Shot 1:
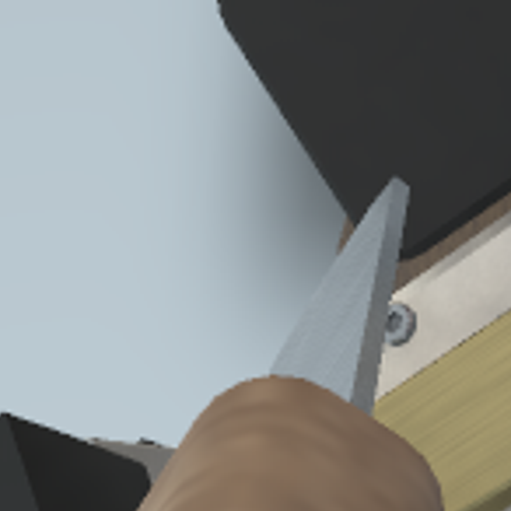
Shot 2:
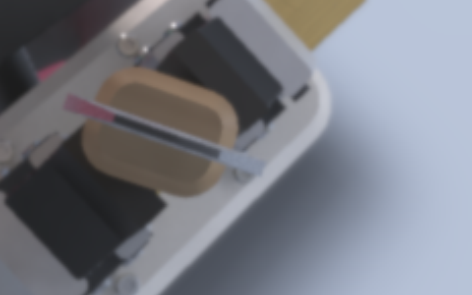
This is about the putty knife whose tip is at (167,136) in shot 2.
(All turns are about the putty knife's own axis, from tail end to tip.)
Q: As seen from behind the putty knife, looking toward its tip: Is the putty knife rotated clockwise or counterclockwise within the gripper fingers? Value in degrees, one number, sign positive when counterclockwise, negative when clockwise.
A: -27

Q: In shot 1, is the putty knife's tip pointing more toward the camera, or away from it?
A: Away
